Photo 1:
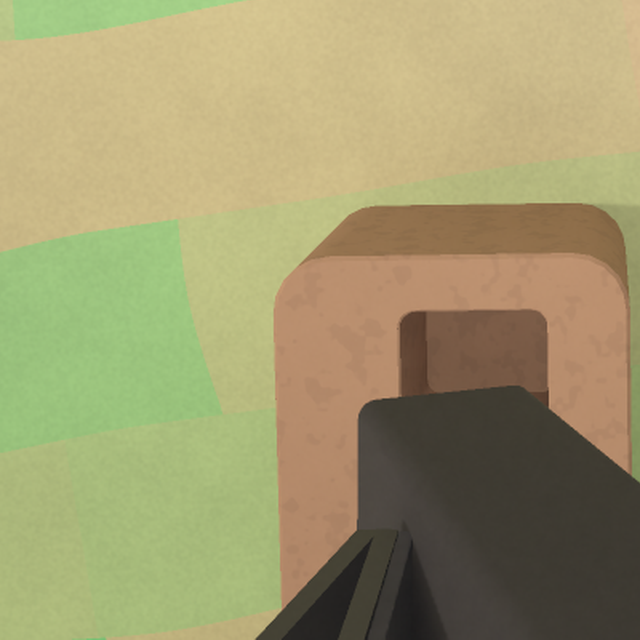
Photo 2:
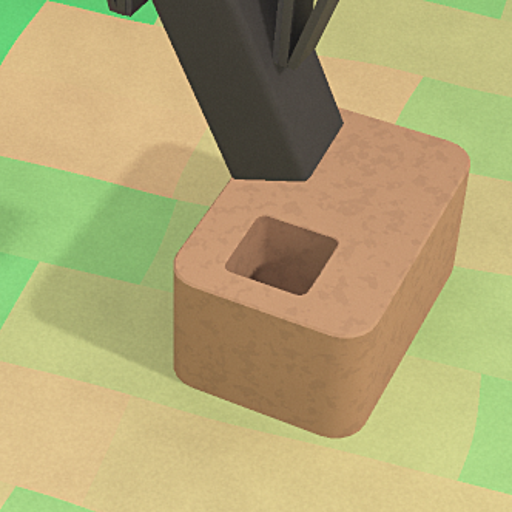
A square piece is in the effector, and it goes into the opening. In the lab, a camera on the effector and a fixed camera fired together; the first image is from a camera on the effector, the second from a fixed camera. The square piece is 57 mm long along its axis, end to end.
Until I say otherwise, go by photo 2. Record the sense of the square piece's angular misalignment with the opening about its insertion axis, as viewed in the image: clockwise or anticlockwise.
clockwise
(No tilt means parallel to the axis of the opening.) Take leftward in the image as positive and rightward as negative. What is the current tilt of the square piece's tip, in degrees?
-21°
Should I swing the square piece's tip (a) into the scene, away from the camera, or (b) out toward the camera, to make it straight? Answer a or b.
a
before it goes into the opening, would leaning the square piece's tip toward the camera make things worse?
yes
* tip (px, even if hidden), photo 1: [444, 478]
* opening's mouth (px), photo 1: [474, 383]
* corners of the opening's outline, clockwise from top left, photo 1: [399, 312], [547, 310], [549, 454], [402, 457]
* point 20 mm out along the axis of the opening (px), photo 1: [451, 458]
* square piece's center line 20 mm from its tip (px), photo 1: [506, 560]
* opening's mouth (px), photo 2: [281, 253]
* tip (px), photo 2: [288, 152]
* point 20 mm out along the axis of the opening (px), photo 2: [286, 171]
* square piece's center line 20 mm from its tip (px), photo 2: [249, 60]
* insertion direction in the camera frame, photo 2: [0.04, 0.65, 0.76]
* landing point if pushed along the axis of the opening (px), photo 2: [282, 253]
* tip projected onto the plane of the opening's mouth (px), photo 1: [473, 384]
